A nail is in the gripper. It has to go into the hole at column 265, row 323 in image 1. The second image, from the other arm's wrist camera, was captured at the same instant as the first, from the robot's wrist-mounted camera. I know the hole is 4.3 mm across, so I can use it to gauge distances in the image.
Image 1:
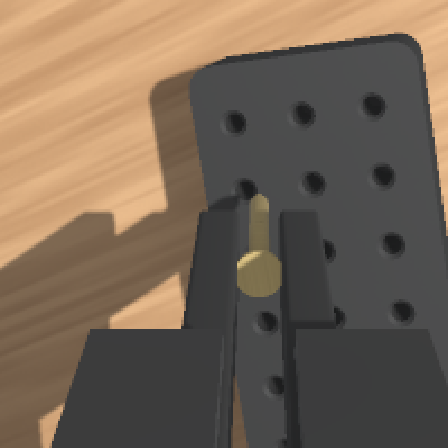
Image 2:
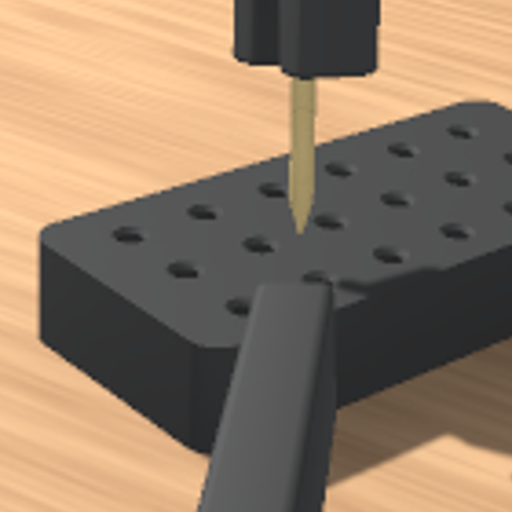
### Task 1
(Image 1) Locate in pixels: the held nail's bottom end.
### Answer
[259, 194]

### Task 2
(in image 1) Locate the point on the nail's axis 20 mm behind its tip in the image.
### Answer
[259, 231]

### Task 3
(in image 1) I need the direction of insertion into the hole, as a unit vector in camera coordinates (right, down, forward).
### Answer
[0.21, -0.16, 0.96]

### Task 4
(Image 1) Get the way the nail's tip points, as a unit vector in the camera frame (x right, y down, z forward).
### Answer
[0.00, -0.26, 0.97]

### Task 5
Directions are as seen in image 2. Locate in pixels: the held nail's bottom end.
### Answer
[300, 234]

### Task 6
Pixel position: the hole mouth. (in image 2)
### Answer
[457, 231]

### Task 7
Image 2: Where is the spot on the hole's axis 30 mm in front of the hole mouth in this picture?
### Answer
[471, 65]

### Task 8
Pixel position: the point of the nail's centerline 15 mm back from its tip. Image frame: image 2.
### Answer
[302, 141]

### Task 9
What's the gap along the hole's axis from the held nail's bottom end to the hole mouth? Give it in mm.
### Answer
6 mm

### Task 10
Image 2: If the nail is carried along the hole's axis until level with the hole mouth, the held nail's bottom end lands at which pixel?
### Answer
[298, 269]

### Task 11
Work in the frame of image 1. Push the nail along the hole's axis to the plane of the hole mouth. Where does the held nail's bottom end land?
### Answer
[265, 187]

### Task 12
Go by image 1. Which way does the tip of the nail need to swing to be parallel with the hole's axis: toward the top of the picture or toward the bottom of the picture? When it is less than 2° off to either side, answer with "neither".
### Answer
down

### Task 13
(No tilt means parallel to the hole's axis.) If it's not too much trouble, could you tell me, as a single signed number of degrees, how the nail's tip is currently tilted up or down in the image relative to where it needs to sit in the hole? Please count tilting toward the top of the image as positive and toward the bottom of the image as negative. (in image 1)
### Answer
+6°

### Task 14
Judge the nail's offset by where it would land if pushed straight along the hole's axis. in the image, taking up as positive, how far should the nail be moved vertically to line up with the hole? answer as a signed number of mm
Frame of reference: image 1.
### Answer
-31 mm

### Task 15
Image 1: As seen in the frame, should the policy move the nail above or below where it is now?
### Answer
Below

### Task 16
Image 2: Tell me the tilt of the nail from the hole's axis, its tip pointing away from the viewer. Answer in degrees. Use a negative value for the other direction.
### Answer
-13

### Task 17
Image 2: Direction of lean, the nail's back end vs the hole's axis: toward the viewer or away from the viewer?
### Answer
away
